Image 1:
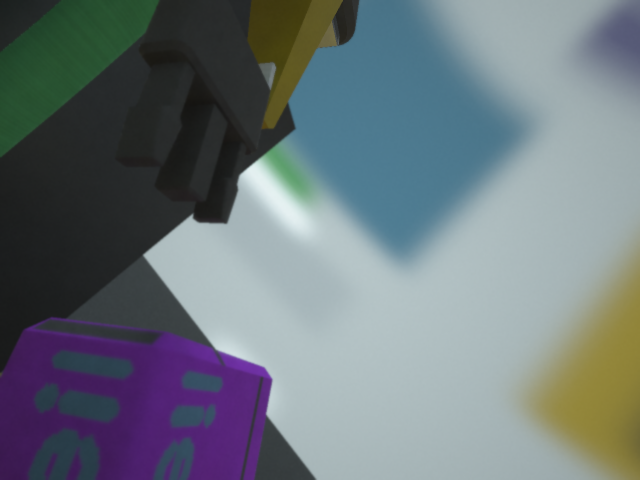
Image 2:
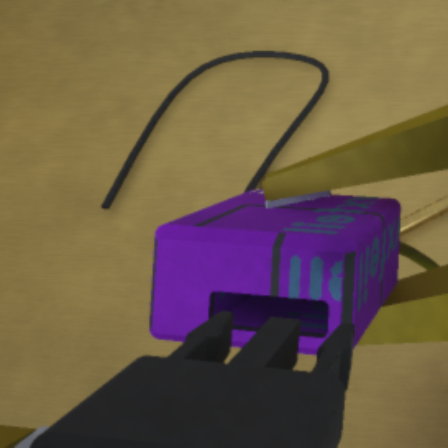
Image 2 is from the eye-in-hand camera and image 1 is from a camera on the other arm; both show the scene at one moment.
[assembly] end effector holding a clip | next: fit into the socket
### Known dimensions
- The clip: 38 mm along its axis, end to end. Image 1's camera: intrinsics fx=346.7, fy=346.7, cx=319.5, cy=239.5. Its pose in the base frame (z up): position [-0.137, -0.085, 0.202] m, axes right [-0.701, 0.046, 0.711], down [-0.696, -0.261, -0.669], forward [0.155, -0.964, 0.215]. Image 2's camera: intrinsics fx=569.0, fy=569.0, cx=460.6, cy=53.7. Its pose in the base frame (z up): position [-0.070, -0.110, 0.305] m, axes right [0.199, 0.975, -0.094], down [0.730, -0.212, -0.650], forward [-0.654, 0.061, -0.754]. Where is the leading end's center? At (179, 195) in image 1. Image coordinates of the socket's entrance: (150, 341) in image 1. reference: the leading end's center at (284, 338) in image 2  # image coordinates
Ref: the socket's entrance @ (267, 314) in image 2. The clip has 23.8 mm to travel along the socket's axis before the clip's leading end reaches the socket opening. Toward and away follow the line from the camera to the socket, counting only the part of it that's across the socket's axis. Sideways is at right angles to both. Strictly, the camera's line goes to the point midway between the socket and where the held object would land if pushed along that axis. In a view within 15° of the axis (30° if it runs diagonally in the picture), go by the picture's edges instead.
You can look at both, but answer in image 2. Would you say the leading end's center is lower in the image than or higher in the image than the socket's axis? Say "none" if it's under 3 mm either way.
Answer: higher

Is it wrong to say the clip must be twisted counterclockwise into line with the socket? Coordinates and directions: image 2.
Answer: No

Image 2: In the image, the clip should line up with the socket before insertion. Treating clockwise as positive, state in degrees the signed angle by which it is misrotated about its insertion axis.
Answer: +2°
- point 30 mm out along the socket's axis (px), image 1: (196, 206)
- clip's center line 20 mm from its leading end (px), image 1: (207, 107)
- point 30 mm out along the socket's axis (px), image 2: (184, 388)
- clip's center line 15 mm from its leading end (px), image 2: (248, 384)
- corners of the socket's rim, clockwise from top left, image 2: (209, 290), (329, 301), (327, 338), (207, 327)
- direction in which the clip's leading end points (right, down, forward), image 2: [0.04, 0.05, 1.00]
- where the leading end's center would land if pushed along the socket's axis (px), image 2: (332, 288)
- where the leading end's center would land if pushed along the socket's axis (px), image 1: (130, 329)
